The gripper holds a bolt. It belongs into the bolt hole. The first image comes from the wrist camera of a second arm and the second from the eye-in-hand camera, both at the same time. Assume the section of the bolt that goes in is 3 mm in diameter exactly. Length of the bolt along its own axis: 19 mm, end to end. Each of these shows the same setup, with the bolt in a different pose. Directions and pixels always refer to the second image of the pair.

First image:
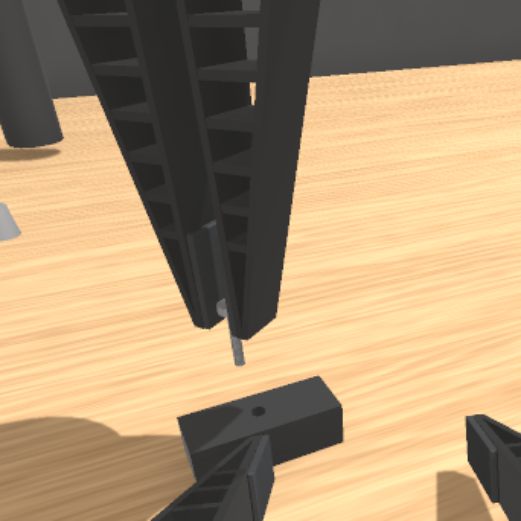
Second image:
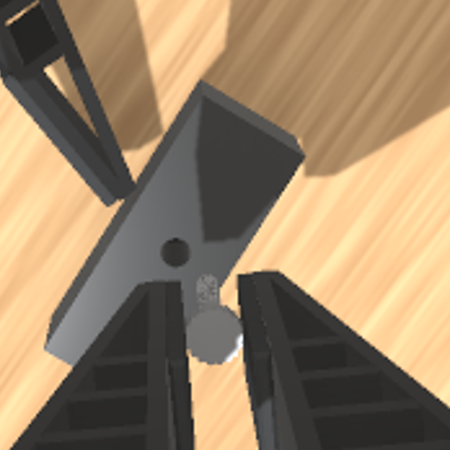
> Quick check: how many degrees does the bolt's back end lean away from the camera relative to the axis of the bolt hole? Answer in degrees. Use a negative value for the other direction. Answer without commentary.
0
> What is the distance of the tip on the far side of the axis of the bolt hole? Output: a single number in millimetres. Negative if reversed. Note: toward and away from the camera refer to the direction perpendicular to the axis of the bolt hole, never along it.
0
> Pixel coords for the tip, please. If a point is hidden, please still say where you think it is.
[207, 285]
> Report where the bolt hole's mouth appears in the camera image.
[175, 252]

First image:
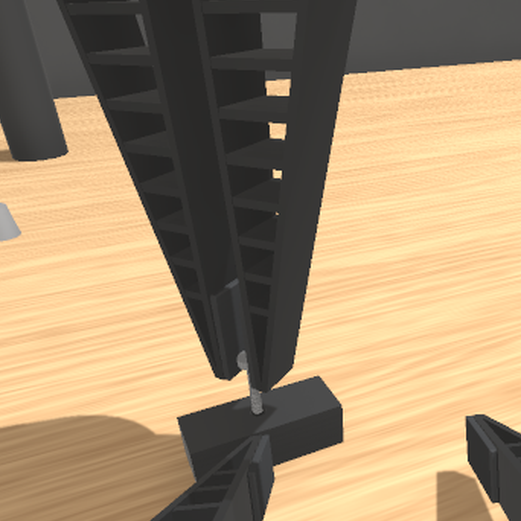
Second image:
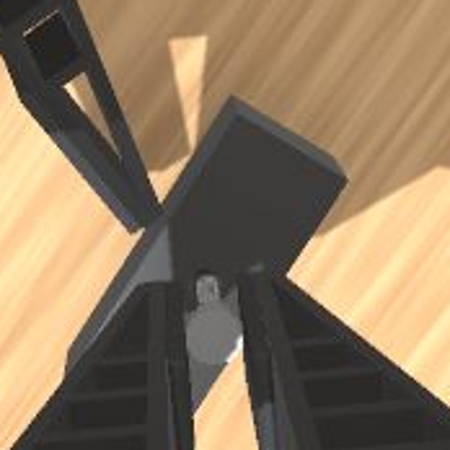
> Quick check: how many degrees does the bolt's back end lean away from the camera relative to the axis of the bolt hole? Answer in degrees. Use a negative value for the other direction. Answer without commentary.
0
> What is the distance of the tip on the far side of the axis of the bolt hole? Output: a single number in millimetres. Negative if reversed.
0
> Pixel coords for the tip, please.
[207, 285]
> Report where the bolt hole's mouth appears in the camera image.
[205, 284]

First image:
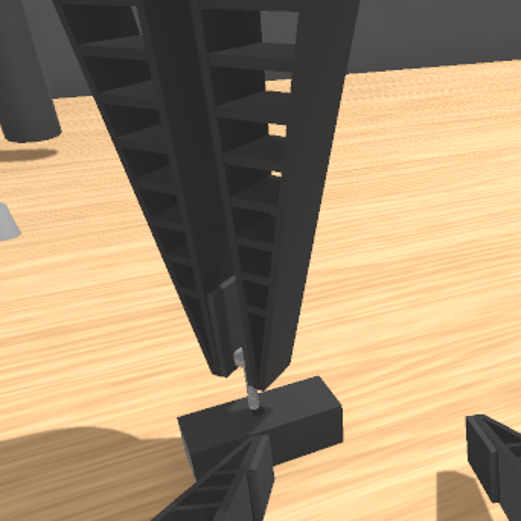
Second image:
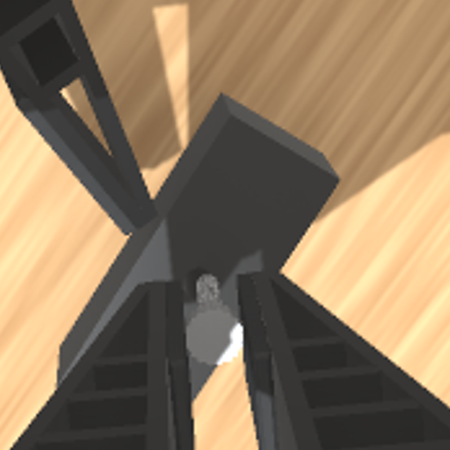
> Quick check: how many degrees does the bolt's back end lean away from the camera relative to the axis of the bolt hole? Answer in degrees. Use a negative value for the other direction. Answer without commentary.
-2
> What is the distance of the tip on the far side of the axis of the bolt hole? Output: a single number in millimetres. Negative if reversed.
0
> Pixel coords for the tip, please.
[207, 285]
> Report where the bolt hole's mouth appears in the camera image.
[199, 283]

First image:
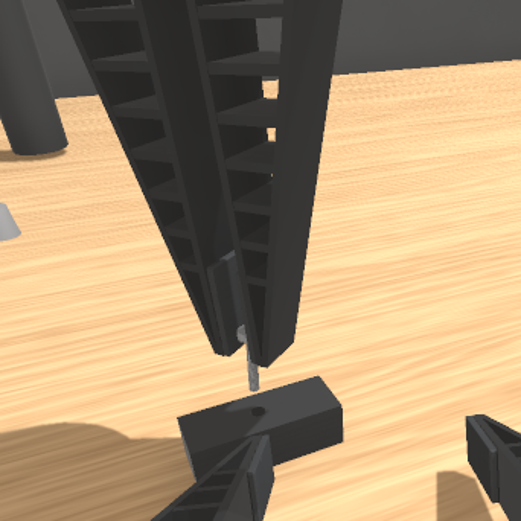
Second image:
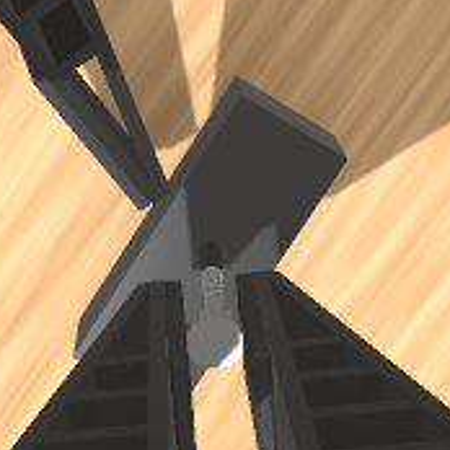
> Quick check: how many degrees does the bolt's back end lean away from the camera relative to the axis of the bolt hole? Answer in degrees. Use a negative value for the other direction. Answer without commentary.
4
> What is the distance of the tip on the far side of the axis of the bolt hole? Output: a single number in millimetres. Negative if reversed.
0
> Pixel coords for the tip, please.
[212, 276]
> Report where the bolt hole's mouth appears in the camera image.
[211, 258]
